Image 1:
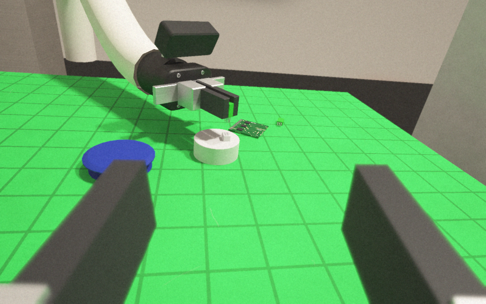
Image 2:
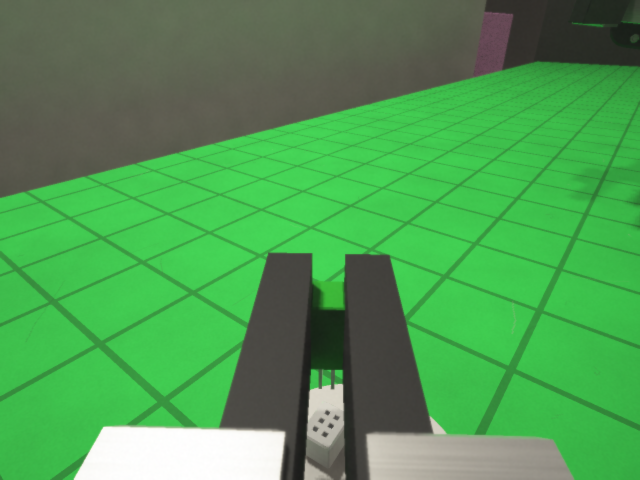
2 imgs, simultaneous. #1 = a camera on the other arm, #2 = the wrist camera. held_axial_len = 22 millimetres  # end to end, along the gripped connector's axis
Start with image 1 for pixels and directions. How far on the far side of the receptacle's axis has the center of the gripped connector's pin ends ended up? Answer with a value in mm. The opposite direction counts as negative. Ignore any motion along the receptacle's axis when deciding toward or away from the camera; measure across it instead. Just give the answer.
0

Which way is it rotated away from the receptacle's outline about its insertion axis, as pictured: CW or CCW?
CCW

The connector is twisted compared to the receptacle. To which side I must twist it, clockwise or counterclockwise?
Clockwise

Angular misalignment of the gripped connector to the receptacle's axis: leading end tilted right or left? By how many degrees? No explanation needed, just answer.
0°

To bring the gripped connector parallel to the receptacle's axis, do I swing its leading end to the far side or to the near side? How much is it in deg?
0°

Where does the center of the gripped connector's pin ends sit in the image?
[227, 121]

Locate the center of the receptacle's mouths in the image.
[226, 133]

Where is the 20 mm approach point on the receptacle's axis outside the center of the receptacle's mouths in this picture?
[227, 117]

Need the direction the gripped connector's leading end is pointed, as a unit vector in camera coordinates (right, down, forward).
[-0.10, 0.87, 0.48]

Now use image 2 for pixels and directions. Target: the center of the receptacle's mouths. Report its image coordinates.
[326, 423]

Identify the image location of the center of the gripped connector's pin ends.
[326, 378]

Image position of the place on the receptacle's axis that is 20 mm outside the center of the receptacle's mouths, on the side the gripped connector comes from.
[327, 358]

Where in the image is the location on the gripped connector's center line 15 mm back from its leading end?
[327, 322]

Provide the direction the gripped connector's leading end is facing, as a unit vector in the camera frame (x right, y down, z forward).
[0.00, 0.88, 0.48]

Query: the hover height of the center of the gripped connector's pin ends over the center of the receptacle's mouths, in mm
14

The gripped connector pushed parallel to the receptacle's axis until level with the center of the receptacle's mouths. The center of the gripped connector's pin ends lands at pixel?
[325, 423]

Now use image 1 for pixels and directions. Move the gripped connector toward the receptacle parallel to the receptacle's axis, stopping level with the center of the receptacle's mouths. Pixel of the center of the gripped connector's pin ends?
[226, 133]
